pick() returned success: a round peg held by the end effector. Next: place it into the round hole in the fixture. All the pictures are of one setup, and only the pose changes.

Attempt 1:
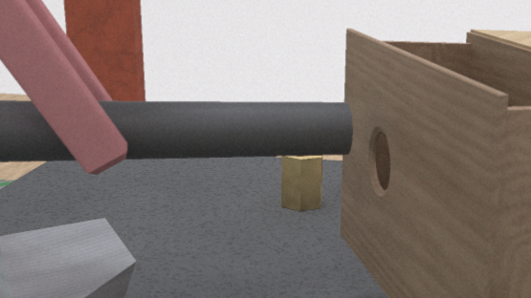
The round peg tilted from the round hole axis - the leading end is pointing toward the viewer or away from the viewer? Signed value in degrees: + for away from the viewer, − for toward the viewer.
-2
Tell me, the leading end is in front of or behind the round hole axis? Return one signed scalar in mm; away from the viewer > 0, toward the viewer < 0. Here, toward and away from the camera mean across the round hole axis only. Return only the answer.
-3.0
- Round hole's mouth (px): (378, 161)
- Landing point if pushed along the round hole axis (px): (380, 127)
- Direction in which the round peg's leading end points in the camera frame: [0.93, -0.05, 0.38]
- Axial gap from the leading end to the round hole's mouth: 10.6 mm

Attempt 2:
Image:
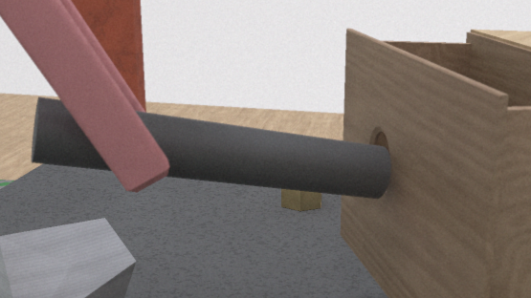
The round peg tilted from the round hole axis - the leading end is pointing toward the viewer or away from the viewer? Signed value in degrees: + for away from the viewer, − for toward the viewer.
8
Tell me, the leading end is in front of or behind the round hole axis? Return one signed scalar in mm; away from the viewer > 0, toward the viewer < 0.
-8.4
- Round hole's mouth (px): (378, 161)
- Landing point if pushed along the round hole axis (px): (388, 172)
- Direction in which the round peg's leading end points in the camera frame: [0.85, 0.09, 0.52]
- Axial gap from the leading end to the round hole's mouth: 2.8 mm

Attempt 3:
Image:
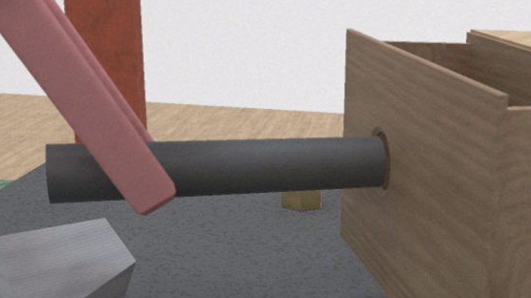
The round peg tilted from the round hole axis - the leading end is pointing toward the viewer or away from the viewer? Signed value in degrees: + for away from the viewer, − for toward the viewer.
0
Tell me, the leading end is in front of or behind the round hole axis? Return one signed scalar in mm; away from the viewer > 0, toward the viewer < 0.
0.0
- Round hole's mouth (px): (378, 161)
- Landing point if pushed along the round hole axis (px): (378, 161)
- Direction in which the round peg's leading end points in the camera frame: [0.91, -0.06, 0.40]
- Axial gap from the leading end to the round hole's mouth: 0.3 mm

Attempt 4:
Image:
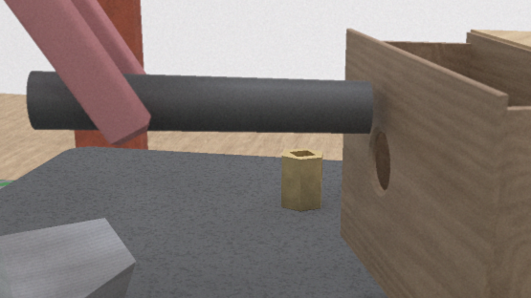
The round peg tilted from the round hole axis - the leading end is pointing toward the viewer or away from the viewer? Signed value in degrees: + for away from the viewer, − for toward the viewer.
-8
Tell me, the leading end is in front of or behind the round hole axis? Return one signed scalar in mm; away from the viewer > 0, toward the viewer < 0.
-4.5
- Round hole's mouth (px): (378, 161)
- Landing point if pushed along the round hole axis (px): (381, 107)
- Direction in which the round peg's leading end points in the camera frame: [0.96, -0.01, 0.27]
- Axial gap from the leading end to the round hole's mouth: 4.0 mm
